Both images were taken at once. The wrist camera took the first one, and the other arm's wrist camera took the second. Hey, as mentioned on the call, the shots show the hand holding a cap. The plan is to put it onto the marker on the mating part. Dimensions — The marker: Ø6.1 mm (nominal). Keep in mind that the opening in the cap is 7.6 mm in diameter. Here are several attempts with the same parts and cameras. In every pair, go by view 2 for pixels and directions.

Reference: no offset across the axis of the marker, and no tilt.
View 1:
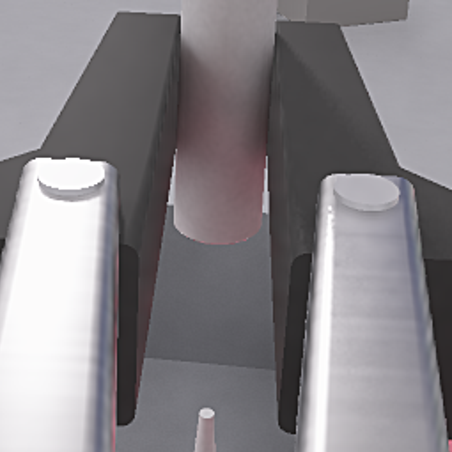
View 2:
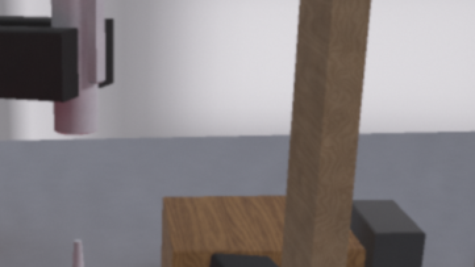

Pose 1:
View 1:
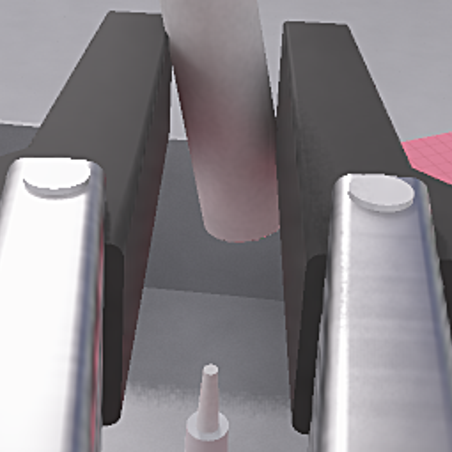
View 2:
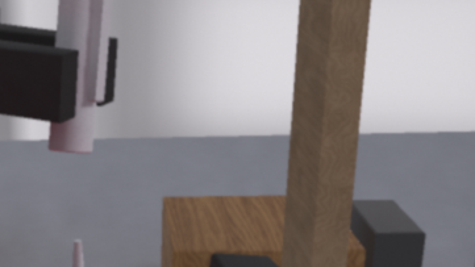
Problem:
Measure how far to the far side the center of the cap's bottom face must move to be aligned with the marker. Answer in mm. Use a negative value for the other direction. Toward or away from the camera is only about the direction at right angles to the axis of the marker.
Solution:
3.0
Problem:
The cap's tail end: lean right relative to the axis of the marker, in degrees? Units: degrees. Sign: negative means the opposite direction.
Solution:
5
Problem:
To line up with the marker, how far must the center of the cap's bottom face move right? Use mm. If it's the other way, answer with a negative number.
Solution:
1.5
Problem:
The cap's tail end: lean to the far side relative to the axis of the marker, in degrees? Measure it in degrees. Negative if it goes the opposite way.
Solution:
11
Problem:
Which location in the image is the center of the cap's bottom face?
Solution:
[70, 151]

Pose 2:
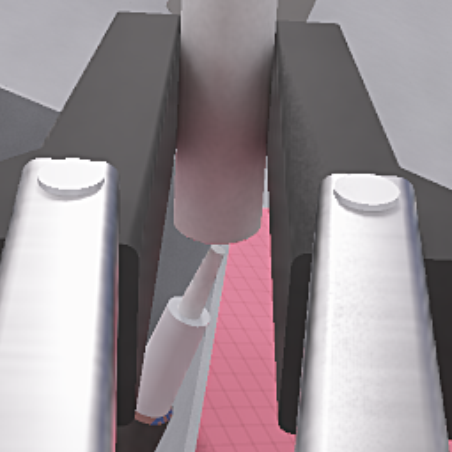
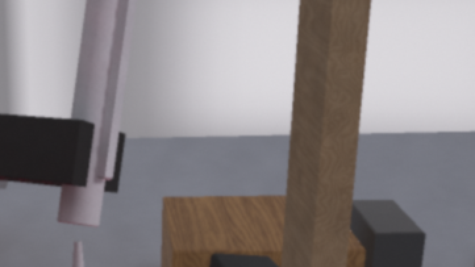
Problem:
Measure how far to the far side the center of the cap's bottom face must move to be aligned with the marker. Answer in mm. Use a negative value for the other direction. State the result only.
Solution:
-1.8
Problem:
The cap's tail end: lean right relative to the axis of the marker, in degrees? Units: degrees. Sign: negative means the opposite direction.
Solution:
9
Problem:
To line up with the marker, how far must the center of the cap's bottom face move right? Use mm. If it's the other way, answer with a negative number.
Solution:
-0.1
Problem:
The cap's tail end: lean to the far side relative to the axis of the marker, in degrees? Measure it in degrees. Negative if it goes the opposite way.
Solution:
18
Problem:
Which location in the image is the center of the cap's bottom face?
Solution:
[77, 224]

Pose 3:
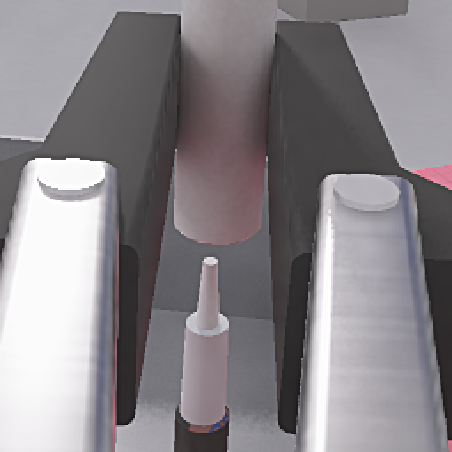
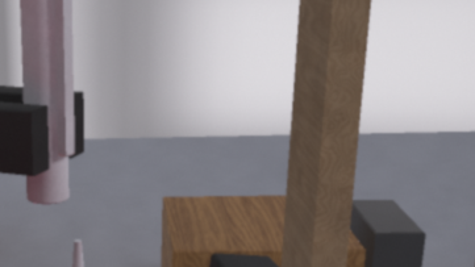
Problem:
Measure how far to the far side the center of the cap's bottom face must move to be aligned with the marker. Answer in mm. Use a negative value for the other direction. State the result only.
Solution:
-3.2
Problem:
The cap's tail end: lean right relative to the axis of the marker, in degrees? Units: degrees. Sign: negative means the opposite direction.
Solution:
0
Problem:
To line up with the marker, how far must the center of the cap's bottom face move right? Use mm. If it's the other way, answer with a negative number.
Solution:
7.0
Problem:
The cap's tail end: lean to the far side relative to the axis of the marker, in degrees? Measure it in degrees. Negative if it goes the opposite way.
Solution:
0
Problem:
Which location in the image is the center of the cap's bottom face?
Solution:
[47, 198]
